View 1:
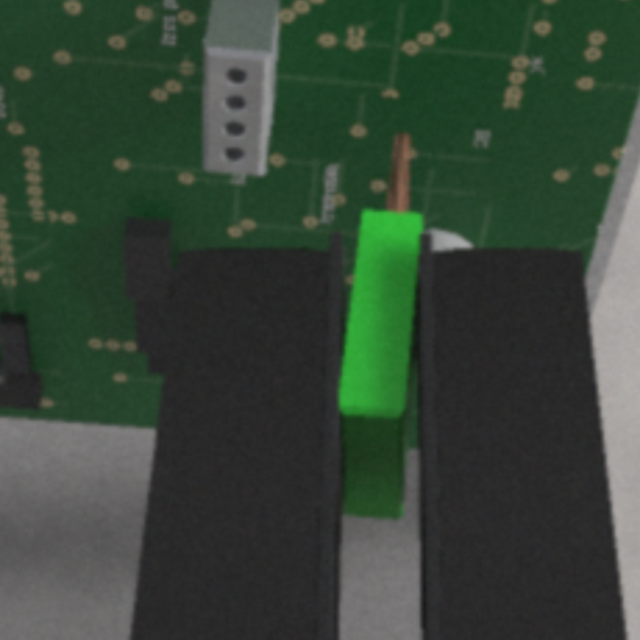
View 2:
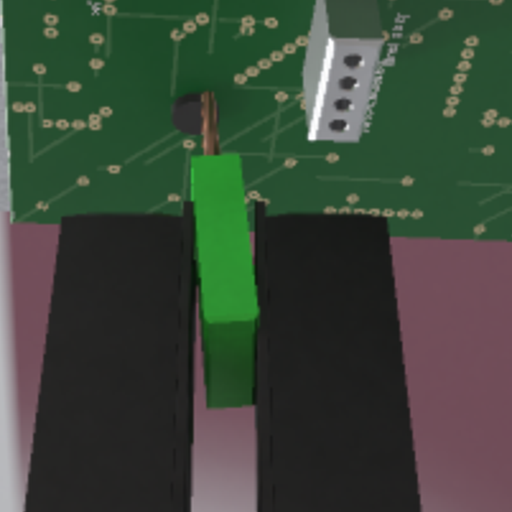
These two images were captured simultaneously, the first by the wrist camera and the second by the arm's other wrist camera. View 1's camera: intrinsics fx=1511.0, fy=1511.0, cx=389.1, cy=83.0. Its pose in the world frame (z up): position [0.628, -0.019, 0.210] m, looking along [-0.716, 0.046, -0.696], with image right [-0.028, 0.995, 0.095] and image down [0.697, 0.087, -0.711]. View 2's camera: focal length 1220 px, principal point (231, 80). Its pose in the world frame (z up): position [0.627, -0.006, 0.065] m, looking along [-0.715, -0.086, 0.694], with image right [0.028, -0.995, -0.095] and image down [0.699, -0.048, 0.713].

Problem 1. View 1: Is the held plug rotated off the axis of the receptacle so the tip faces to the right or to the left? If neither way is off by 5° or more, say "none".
none

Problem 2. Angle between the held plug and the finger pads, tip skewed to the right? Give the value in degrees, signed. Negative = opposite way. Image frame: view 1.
5

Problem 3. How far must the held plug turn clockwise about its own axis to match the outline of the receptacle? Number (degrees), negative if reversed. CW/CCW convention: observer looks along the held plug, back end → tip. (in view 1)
5

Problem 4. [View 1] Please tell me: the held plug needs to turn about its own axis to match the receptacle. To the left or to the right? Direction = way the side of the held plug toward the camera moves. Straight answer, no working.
Right
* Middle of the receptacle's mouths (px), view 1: (235, 117)
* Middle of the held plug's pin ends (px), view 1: (402, 178)
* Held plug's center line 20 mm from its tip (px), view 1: (374, 438)
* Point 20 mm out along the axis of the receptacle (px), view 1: (200, 360)
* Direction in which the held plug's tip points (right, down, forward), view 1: [0.08, -0.69, 0.72]
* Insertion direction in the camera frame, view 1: [0.03, -0.70, 0.72]
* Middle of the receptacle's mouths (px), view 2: (345, 95)
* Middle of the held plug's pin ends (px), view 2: (208, 129)
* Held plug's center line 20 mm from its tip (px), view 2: (229, 341)
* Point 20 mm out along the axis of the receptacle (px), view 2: (371, 292)
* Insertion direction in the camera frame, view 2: [-0.03, -0.70, 0.71]
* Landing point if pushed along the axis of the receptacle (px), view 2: (207, 90)
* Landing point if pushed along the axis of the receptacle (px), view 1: (403, 130)
